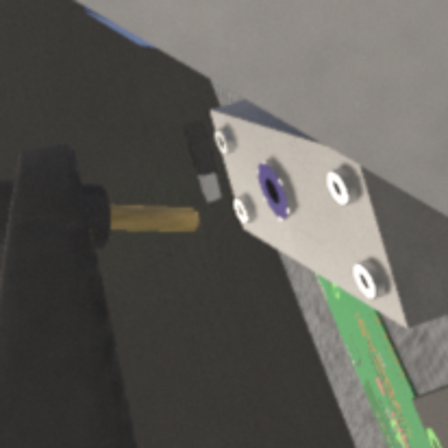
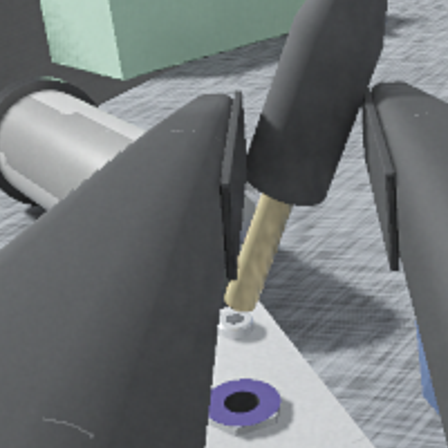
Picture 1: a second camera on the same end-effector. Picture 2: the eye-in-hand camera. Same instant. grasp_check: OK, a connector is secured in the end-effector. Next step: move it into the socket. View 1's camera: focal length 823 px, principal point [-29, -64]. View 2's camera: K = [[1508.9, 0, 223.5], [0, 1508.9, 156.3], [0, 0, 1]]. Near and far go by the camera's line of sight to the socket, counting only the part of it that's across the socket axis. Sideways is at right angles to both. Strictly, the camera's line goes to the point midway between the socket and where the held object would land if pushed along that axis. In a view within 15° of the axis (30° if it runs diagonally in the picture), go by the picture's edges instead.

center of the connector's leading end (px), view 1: [194, 220]
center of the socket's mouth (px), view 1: [272, 190]
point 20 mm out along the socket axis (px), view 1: [169, 223]
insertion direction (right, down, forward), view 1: [0.96, -0.25, 0.12]
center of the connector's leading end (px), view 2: [238, 306]
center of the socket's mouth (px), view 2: [241, 402]
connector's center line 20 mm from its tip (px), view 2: [289, 167]
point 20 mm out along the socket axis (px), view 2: [228, 269]
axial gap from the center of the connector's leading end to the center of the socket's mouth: 16 mm
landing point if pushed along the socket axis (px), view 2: [248, 411]
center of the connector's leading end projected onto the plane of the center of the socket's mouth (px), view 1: [278, 193]

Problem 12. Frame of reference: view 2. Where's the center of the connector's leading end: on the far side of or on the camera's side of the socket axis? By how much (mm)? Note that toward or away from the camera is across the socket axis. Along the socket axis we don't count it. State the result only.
2 mm to the camera's side

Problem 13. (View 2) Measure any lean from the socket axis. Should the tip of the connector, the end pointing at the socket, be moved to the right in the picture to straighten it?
Yes

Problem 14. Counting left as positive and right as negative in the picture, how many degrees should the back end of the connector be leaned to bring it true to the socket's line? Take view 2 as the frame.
22°

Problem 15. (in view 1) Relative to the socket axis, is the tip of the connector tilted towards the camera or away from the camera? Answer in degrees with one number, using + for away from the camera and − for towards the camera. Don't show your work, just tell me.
+14

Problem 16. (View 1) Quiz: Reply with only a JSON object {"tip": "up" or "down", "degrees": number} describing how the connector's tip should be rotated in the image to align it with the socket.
{"tip": "up", "degrees": 17}

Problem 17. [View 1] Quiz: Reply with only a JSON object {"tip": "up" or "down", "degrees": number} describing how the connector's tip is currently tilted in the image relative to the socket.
{"tip": "down", "degrees": 17}
